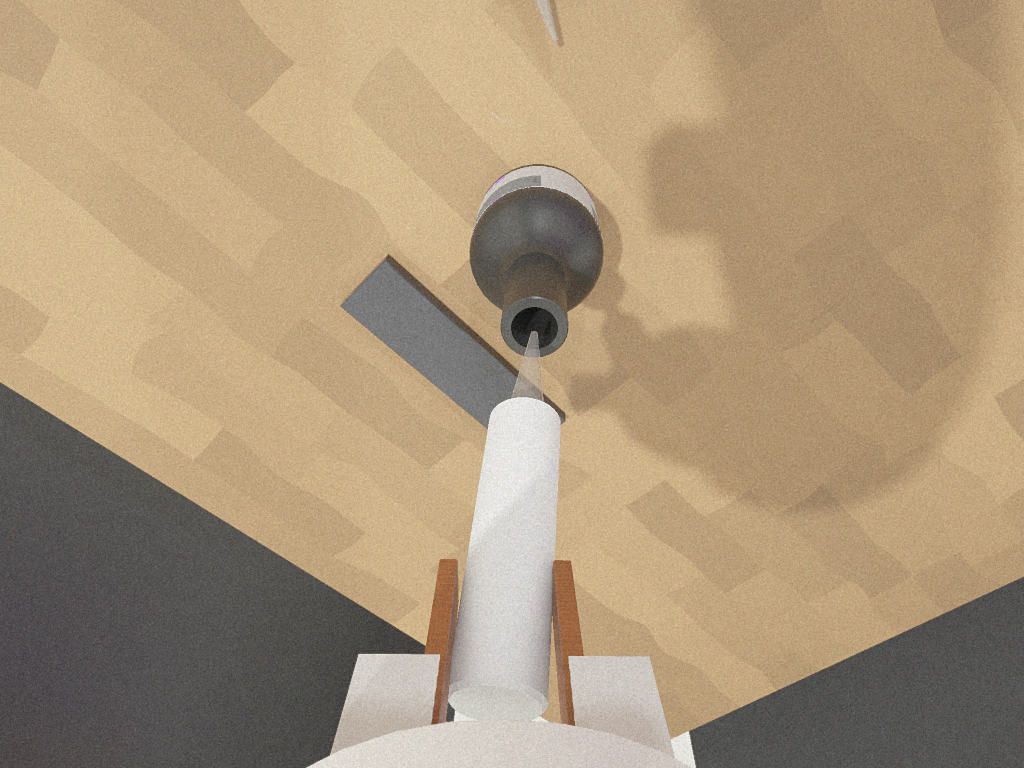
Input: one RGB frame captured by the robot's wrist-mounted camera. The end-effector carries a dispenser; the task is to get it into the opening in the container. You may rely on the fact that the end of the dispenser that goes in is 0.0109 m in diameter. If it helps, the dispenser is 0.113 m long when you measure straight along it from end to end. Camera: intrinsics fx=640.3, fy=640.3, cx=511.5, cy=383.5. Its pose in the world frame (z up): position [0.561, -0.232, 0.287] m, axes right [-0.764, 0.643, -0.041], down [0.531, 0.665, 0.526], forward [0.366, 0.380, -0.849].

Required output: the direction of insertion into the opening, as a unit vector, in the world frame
[0.00, 0.00, -1.00]
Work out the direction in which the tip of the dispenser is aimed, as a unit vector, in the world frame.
[-0.15, -0.11, -0.98]
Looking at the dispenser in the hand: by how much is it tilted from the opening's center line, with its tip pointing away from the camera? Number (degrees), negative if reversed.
-10.4
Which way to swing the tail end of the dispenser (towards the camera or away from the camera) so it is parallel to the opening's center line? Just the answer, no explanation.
Towards
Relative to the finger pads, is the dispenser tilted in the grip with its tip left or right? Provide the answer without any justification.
Right
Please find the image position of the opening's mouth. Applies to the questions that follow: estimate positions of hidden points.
(534, 328)
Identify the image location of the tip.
(534, 333)
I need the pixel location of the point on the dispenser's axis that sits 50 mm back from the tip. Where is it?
(522, 451)
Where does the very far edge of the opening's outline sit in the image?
(533, 349)
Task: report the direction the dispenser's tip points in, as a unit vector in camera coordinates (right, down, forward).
[0.09, -0.67, 0.74]
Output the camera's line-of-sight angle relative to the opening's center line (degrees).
26.8 degrees
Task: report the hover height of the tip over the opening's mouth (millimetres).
2 mm
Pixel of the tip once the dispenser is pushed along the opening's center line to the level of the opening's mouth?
(534, 330)
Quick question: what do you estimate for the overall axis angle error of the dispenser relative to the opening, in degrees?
10.8 degrees
